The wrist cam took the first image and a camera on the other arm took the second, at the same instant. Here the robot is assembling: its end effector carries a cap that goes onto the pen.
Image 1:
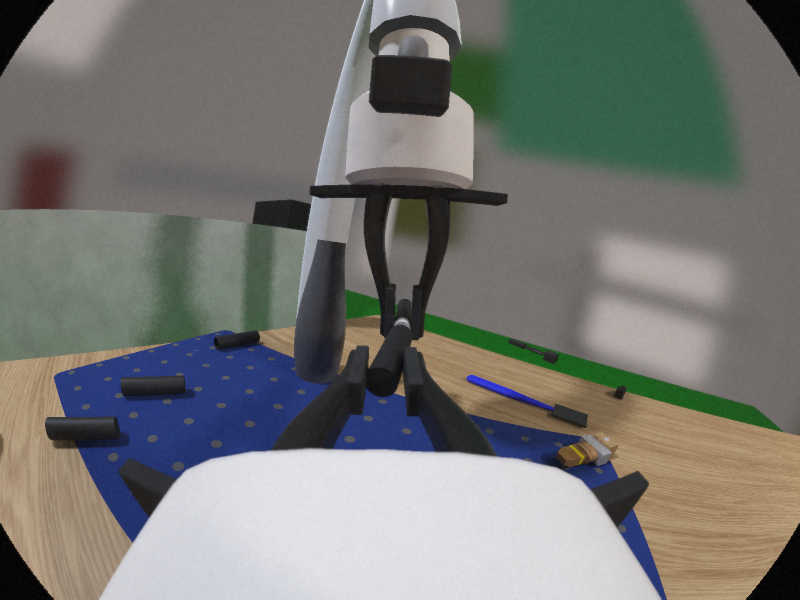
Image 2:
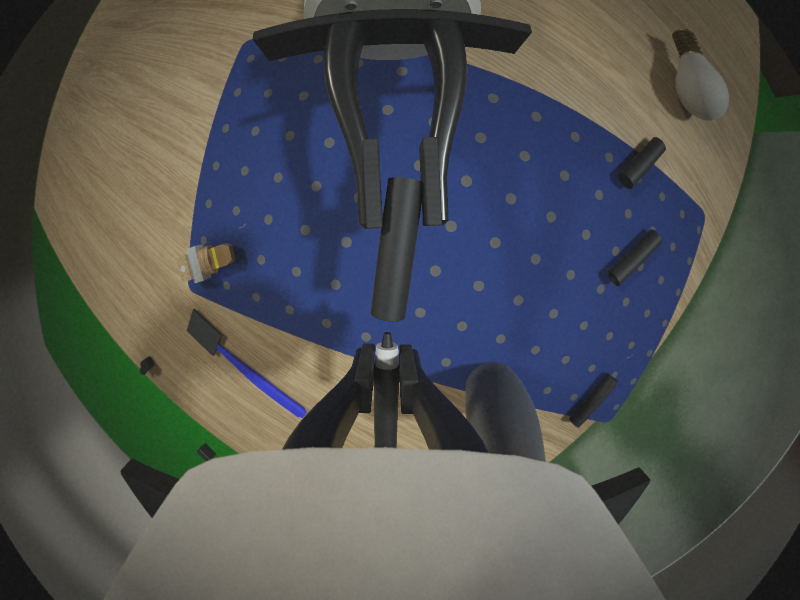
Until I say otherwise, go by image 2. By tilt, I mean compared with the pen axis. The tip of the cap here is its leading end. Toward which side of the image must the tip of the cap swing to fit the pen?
Right

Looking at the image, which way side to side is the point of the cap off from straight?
Left
